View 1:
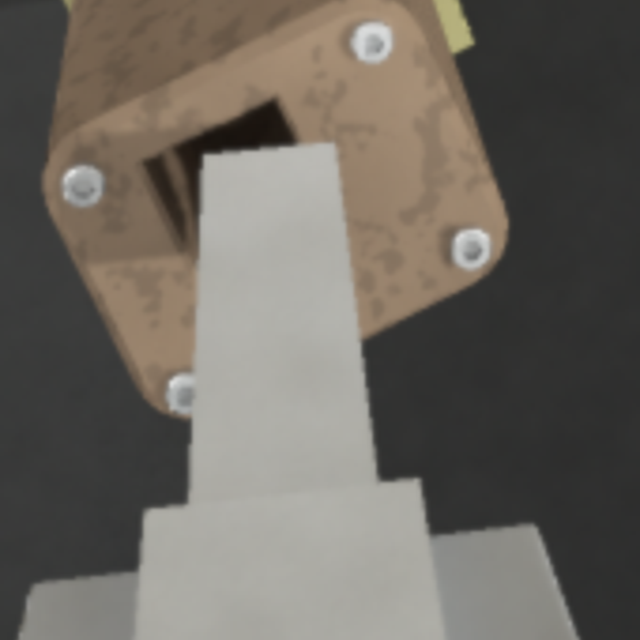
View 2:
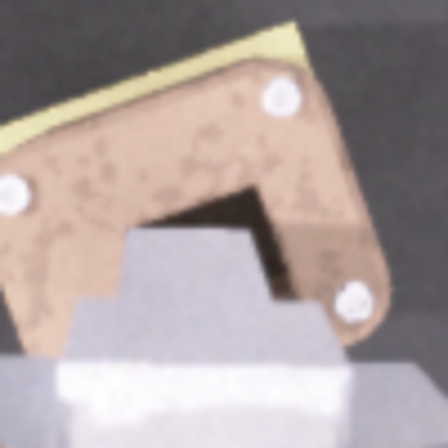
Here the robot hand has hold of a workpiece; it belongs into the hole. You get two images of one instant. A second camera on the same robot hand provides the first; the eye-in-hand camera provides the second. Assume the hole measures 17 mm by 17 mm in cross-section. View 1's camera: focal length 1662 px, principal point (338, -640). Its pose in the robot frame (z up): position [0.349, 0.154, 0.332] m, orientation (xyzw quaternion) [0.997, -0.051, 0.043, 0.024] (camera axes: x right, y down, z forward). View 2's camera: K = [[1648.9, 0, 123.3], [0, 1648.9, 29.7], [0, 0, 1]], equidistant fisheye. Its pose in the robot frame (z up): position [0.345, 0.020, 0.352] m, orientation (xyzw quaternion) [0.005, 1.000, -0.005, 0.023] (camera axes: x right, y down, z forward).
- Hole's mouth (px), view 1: (240, 196)
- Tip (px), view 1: (273, 214)
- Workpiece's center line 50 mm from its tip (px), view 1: (287, 527)
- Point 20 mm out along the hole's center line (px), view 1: (245, 300)
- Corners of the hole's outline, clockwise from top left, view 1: (142, 166), (275, 100), (336, 226), (205, 292)
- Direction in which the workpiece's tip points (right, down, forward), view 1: [-0.06, 0.00, 1.00]
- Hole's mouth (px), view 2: (216, 268)
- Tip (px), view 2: (186, 288)
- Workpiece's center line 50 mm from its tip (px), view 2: (193, 386)
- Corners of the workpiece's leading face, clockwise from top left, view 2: (127, 227), (248, 229), (245, 347), (125, 345)
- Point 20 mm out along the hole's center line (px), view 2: (218, 291)
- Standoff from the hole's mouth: 7.3 mm
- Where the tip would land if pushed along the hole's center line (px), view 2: (187, 280)
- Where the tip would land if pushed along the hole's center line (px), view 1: (270, 179)
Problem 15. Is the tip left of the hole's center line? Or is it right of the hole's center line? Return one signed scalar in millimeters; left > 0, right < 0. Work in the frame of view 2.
3.7
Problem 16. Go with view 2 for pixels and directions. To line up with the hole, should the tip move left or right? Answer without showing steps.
Right
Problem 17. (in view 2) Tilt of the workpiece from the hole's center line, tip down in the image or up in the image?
Up
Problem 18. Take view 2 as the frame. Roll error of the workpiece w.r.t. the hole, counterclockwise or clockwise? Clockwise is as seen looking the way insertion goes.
Clockwise
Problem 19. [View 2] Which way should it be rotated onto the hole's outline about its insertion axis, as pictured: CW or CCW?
CCW
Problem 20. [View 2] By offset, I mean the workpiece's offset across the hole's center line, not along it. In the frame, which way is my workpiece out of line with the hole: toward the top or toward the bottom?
bottom
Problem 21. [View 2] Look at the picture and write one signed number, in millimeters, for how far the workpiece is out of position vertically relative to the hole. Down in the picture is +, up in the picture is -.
+1.5 mm
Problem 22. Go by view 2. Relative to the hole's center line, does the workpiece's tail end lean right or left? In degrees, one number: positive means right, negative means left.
1.3
